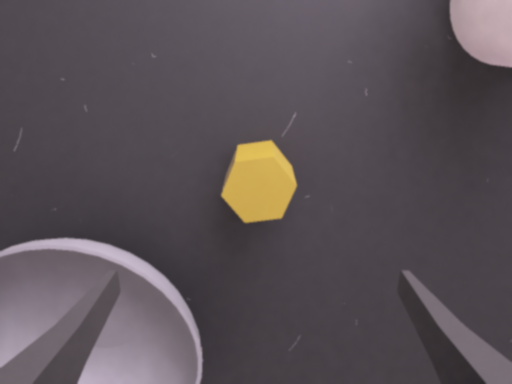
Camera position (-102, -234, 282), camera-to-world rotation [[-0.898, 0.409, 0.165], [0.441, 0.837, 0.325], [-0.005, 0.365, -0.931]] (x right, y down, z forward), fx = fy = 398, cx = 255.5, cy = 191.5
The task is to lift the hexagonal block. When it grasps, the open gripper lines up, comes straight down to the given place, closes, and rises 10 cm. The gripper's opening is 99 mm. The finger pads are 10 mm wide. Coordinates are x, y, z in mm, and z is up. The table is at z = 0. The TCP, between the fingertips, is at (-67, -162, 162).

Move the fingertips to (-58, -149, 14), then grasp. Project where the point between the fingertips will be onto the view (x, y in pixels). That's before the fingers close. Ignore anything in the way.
(255, 180)

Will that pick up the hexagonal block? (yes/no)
yes

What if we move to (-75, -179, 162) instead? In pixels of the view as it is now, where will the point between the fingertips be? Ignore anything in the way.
(257, 234)

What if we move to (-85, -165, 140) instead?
(296, 225)

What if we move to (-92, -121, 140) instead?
(353, 302)
